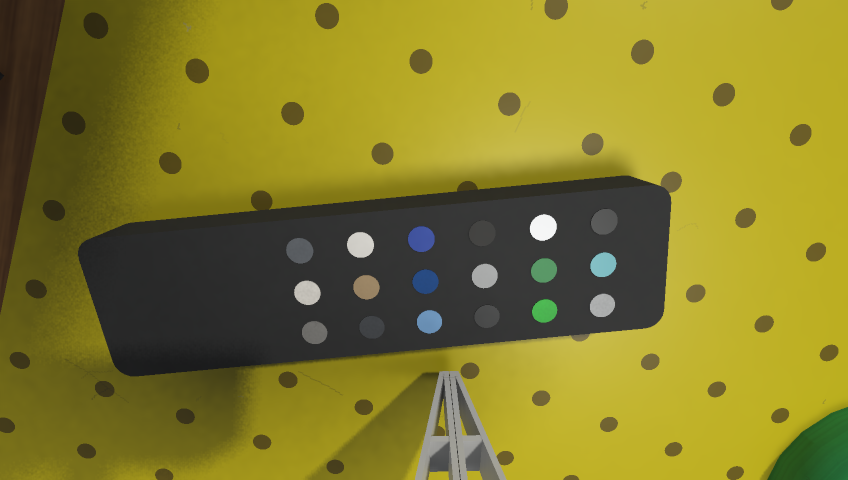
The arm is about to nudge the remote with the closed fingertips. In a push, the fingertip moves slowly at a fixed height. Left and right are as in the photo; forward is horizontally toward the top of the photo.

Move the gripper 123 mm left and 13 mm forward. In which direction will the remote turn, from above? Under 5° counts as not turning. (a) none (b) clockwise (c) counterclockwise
a
